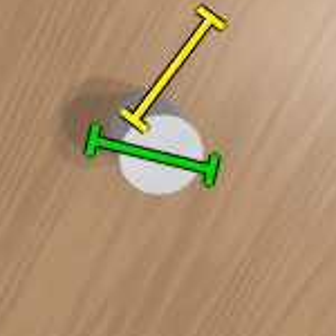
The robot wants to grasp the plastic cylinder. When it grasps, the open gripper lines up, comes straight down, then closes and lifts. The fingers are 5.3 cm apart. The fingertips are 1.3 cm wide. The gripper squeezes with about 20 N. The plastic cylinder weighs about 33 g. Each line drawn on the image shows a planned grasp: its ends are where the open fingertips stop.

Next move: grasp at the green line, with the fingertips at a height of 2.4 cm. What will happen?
It's held firmly, and lifts cleanly.
